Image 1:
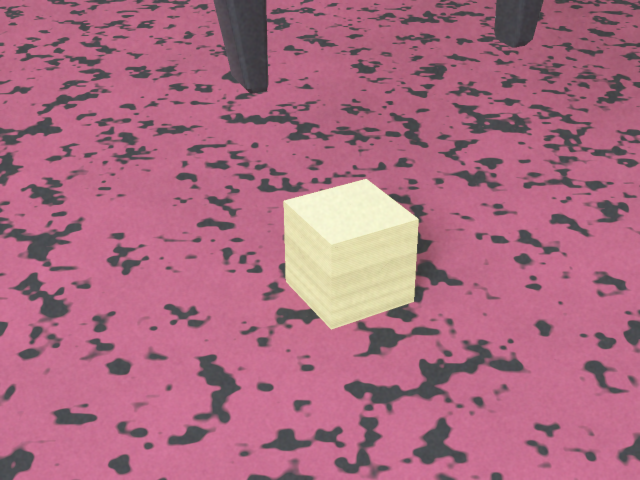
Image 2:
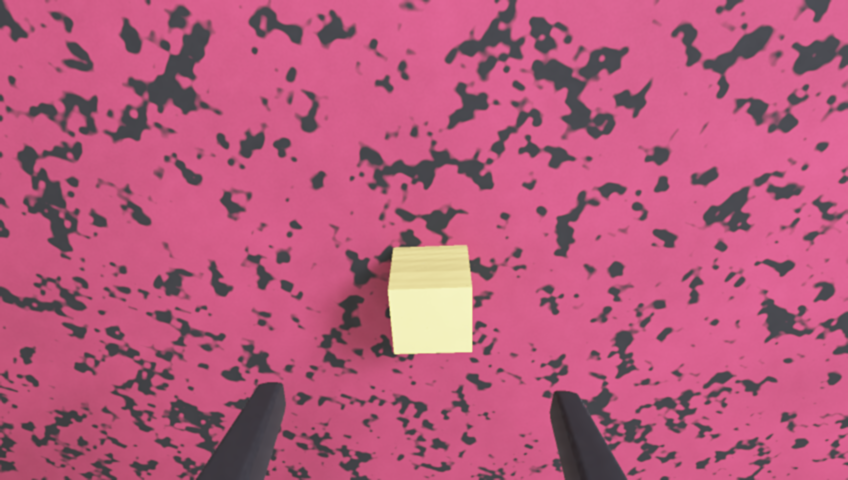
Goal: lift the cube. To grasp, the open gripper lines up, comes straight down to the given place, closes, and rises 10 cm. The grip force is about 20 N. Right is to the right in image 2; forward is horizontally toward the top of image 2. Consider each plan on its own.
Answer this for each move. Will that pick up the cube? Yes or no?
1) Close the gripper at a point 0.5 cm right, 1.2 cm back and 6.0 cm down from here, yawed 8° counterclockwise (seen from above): Yes
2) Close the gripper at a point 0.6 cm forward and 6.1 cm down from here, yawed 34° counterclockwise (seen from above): No
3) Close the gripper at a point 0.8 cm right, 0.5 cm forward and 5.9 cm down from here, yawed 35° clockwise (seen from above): No
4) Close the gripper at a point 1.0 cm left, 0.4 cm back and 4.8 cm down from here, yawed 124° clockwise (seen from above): No
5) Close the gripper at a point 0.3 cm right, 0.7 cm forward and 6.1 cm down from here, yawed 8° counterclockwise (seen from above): No
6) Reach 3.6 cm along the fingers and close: No
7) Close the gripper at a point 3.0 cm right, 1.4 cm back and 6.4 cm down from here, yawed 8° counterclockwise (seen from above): No
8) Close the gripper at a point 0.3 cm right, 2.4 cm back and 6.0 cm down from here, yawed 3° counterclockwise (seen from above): Yes
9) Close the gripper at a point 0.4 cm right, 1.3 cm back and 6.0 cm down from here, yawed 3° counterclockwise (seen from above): Yes
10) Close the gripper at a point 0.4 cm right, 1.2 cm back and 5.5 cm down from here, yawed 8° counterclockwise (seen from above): Yes
